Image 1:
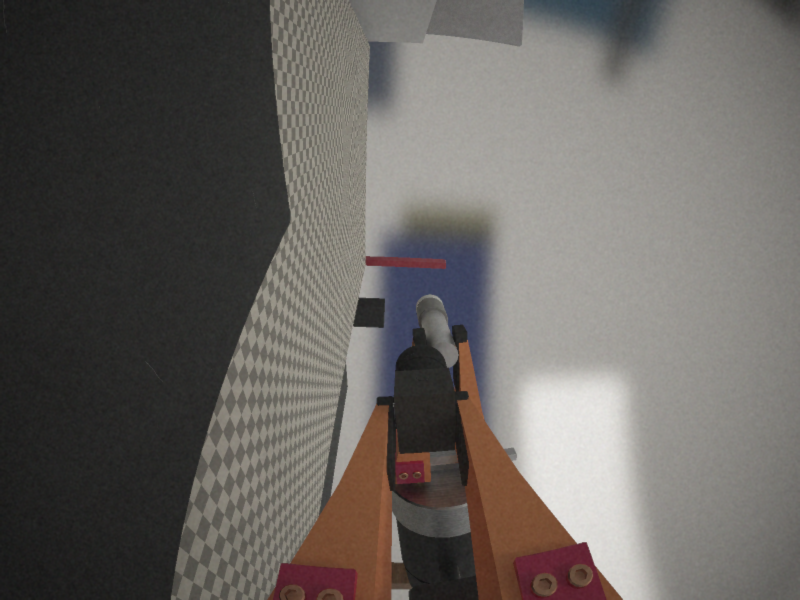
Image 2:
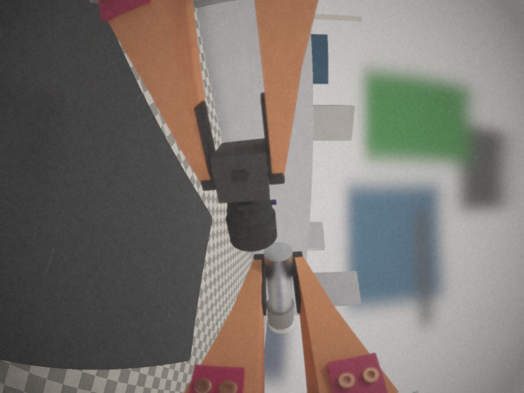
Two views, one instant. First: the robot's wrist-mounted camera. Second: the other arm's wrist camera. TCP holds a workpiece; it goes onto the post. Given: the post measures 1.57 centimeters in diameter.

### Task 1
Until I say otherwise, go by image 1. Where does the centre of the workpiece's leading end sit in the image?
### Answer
(420, 367)
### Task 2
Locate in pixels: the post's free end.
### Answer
(443, 356)
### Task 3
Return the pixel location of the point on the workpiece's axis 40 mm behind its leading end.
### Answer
(425, 414)
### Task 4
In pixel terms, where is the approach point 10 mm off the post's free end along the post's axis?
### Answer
(445, 365)
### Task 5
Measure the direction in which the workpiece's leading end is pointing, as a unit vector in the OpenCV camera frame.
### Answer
[0.01, -0.27, 0.96]
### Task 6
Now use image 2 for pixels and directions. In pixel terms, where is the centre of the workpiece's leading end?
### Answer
(253, 236)
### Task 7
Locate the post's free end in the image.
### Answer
(278, 251)
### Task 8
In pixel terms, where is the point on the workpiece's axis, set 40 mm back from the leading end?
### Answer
(242, 162)
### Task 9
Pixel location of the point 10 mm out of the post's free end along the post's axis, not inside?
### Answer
(277, 237)
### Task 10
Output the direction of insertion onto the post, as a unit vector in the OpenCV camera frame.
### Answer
[0.08, 0.88, 0.47]
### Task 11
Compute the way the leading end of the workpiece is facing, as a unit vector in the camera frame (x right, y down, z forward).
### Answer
[0.10, 0.89, 0.45]
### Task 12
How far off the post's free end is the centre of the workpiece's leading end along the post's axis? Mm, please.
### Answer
11.0 mm
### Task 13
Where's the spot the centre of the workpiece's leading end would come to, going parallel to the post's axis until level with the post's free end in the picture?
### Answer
(255, 252)
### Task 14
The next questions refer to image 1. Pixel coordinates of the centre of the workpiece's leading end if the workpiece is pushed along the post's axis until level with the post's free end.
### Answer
(419, 357)
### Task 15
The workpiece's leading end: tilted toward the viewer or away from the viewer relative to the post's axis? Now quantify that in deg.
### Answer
Away, 2°
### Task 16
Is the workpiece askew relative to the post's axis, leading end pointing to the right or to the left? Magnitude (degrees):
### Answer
Right, 1°
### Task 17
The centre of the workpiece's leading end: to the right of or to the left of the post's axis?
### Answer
Left
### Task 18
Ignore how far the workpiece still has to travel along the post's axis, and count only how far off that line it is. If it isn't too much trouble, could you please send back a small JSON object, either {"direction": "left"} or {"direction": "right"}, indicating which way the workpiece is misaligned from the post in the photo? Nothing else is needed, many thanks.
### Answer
{"direction": "left"}
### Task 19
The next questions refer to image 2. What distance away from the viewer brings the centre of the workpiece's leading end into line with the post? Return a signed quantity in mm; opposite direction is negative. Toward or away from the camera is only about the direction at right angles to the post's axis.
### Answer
-0.9
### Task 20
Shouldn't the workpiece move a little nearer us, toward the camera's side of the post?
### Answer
Yes
